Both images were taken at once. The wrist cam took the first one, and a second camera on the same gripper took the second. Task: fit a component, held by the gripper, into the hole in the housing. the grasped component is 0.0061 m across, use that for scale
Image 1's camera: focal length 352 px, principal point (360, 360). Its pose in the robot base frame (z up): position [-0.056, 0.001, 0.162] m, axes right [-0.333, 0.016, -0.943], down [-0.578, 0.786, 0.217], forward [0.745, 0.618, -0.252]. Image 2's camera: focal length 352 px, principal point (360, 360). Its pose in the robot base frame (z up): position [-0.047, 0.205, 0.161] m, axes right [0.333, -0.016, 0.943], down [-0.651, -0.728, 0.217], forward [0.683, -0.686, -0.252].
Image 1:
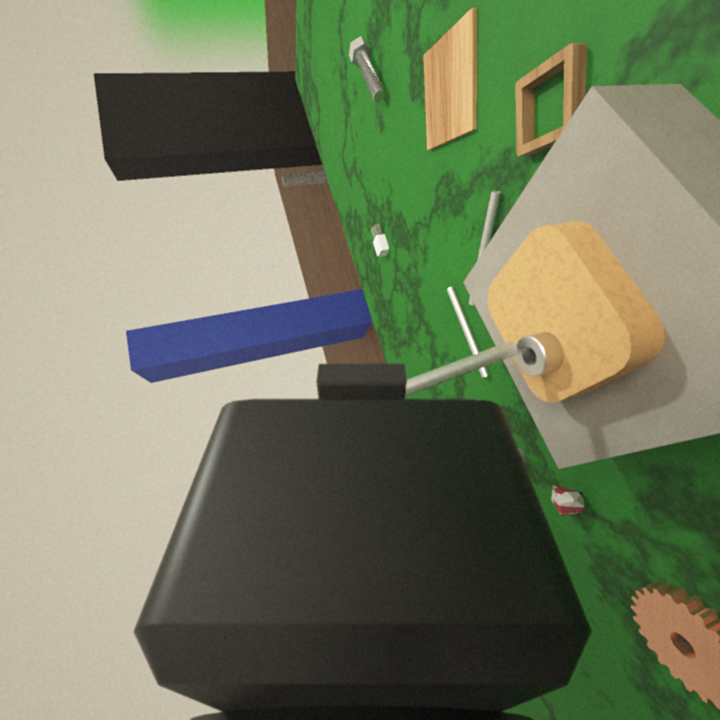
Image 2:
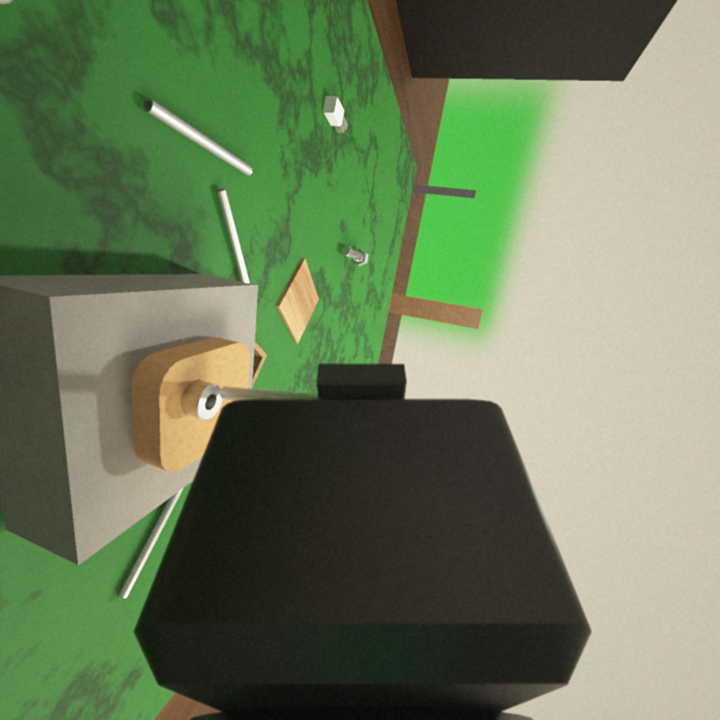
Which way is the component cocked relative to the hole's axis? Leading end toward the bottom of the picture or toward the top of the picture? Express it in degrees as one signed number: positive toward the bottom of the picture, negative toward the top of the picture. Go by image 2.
8
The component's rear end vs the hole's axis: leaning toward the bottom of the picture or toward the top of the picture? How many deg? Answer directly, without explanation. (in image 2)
up, 8°
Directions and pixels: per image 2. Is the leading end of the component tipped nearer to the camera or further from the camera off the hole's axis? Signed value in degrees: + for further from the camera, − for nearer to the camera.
8
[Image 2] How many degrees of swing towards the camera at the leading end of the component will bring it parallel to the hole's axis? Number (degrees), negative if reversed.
8
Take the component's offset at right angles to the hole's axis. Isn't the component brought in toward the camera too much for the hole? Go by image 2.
No
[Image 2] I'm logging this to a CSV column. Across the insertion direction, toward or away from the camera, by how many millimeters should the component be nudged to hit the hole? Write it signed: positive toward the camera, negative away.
4
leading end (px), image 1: (512, 348)
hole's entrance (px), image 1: (529, 356)
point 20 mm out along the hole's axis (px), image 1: (485, 367)
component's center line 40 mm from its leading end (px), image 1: (422, 382)
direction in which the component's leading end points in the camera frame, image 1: [0.94, -0.34, 0.09]
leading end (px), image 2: (224, 392)
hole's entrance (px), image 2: (210, 402)
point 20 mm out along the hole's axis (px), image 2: (250, 413)
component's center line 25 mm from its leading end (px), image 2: (271, 397)
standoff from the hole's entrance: 2 mm
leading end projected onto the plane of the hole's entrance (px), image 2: (220, 391)
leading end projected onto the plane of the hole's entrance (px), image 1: (517, 346)
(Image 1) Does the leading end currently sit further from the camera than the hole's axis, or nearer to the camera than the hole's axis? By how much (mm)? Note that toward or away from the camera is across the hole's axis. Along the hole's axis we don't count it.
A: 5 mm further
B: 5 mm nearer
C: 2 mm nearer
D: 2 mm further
A
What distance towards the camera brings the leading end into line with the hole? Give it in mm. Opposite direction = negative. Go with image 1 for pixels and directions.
5
